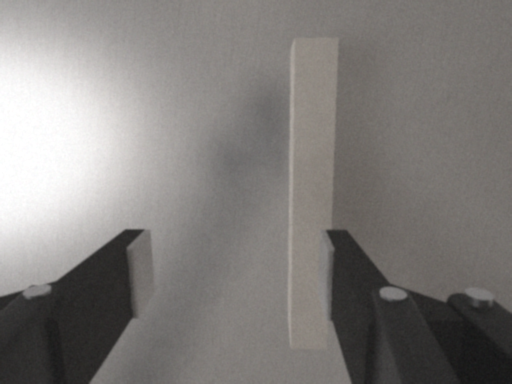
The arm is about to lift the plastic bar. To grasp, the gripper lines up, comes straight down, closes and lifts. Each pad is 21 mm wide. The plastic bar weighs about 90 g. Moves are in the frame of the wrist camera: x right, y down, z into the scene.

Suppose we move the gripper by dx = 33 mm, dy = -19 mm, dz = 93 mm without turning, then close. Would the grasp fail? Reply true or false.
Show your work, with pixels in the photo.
Open fingertips: [258, 195] and [350, 195]
Their height above the table: 11 mm
Way in: clear.
The fingers overlap it by 21 mm from their tips.
Width at the pads: 19 mm
Once gripped, the pads press on it head-on.
Weight: about 90 g
Center of mass: [308, 200], 2 mm horizontally from the middle of where it's gripped
The pads can hold that.
Answer: false
